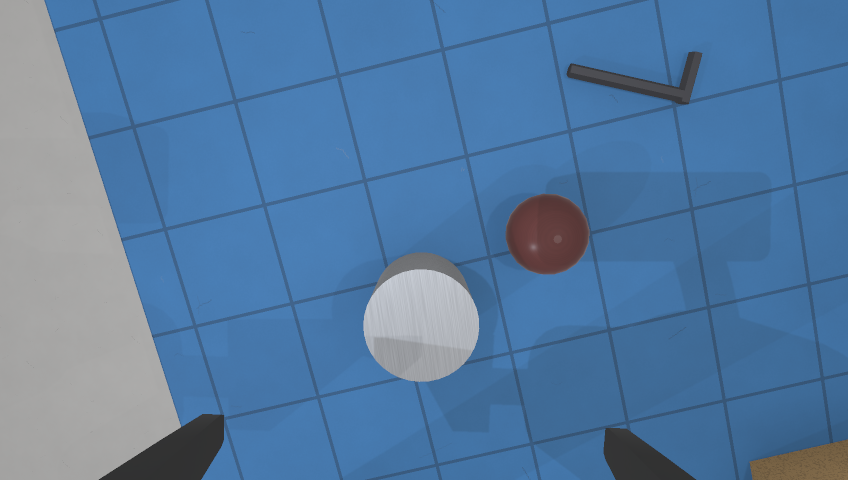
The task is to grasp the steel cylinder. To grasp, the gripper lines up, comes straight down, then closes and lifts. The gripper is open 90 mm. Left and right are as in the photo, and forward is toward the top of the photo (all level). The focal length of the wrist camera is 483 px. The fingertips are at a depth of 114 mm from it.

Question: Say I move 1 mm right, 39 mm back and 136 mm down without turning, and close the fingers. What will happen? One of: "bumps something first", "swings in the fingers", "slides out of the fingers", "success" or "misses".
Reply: slides out of the fingers
